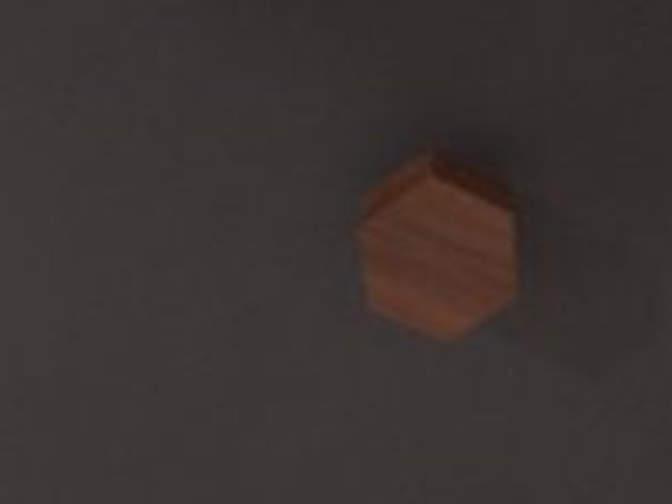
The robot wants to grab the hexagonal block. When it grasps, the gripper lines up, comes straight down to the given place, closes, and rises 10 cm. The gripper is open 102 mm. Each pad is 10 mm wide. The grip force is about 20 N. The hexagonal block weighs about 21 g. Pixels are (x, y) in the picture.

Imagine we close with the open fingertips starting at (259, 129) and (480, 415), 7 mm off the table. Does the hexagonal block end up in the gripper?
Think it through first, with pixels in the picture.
Way in: clear.
The fingers overlap it by 19 mm from their tips.
They only catch its edge, so the first finger pushes it aside.
Answer: No.
